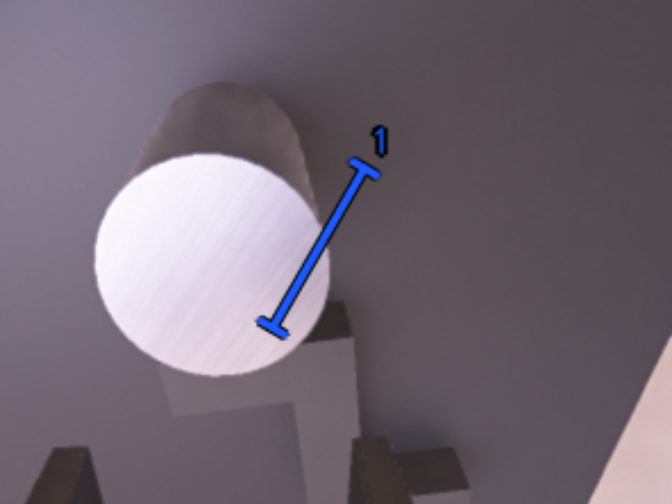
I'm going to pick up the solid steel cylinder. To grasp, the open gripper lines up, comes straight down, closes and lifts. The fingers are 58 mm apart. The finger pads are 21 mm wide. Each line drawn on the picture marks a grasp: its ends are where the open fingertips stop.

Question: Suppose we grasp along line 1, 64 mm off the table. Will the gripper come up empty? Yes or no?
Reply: Yes
